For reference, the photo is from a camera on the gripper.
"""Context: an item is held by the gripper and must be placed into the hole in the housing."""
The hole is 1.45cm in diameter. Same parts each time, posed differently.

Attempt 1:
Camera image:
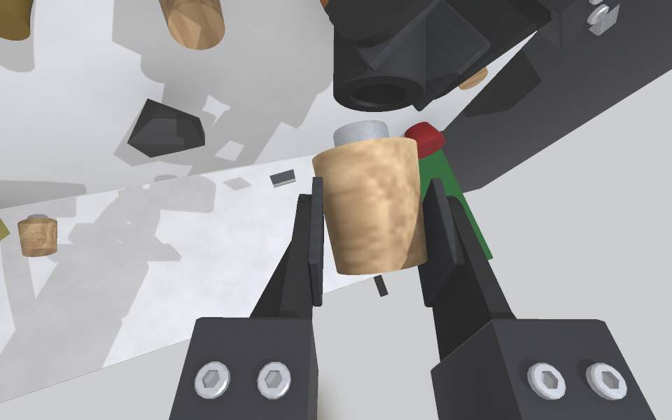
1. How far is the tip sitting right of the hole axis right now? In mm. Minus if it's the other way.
-4.8
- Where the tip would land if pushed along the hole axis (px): (359, 96)
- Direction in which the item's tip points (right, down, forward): [-0.15, -0.99, 0.05]

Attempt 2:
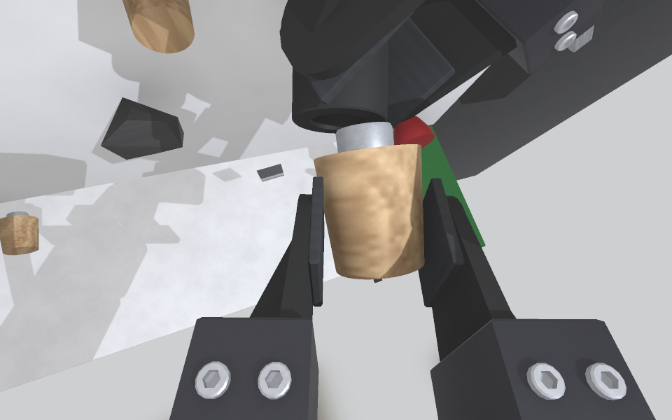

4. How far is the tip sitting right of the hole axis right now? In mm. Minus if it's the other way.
6.0

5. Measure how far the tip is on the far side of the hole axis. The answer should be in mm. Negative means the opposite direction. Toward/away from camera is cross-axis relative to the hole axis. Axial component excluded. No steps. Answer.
0.5
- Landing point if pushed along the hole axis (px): (363, 123)
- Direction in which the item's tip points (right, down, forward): [-0.12, -0.99, -0.08]

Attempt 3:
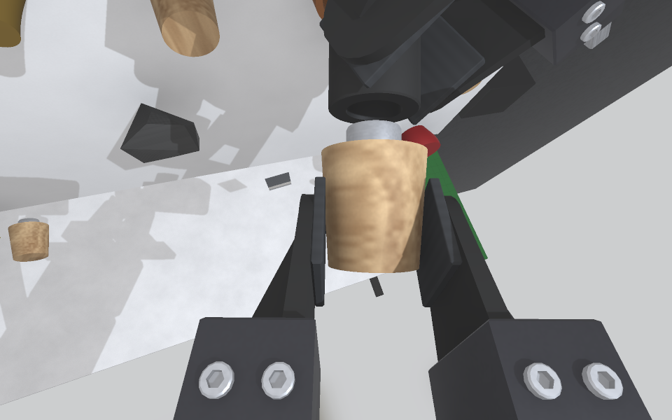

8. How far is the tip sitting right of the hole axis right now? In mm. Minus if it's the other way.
0.0

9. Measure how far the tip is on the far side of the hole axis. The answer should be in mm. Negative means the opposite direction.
0.0
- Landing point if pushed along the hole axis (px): (373, 111)
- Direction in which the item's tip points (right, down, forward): [0.01, -1.00, 0.04]

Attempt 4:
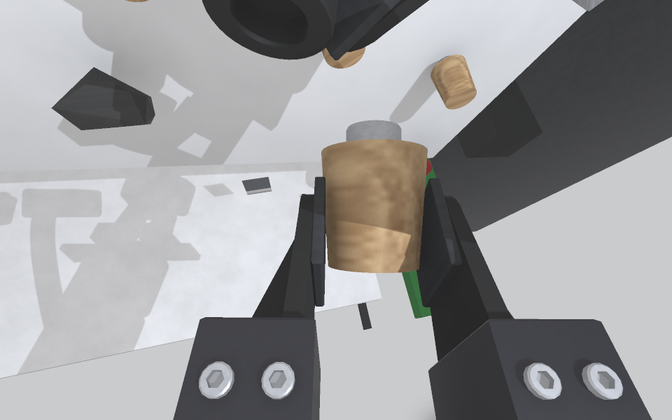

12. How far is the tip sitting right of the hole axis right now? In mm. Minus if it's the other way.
25.2

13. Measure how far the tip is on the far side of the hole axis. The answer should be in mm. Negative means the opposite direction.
23.2
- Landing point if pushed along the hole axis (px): (376, 102)
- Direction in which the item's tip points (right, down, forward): [0.01, -1.00, 0.04]

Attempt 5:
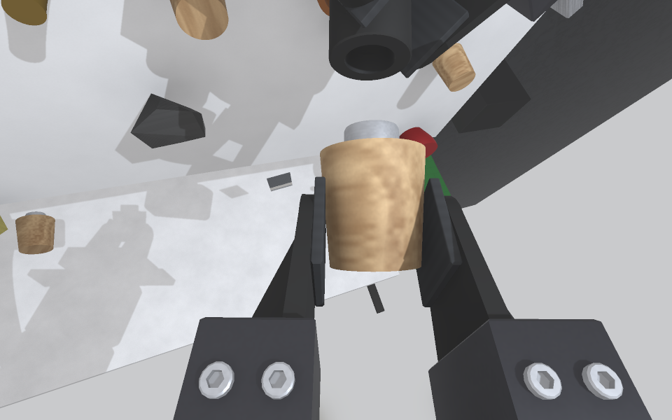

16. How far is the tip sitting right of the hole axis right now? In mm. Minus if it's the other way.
0.3

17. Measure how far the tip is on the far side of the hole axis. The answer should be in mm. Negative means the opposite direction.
-6.2
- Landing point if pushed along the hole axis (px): (370, 47)
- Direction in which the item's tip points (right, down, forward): [-0.02, -1.00, 0.07]
